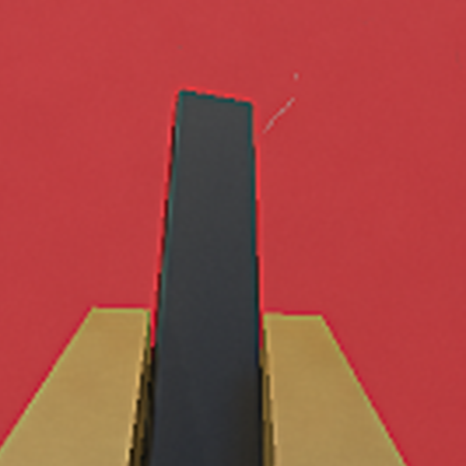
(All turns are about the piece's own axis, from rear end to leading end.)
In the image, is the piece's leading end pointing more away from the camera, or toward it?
away
